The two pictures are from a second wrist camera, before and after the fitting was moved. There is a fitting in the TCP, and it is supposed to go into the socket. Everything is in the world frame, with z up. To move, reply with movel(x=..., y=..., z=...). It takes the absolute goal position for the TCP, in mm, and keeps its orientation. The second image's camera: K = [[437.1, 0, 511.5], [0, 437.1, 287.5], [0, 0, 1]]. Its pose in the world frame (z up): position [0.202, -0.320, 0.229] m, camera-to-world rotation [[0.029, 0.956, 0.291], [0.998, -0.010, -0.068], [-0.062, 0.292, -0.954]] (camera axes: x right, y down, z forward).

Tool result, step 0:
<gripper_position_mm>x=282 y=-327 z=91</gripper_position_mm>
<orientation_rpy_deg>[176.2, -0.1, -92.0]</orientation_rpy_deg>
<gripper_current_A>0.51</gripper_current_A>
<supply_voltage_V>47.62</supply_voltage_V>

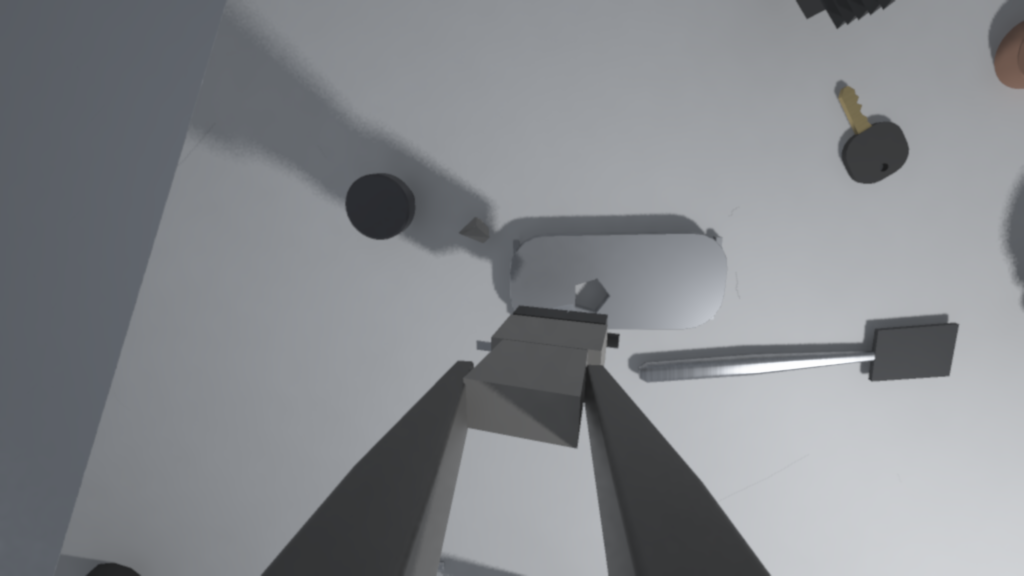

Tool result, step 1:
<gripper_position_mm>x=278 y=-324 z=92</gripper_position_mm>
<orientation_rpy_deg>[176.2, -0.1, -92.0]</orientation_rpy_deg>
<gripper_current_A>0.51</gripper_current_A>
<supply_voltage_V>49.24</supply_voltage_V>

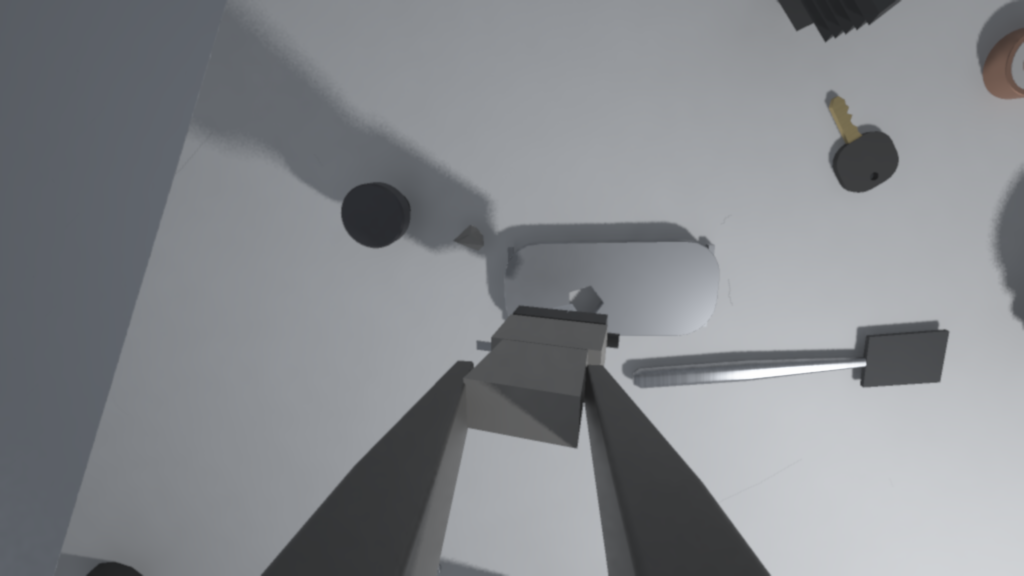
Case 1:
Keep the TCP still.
movel(x=278, y=-324, z=92)
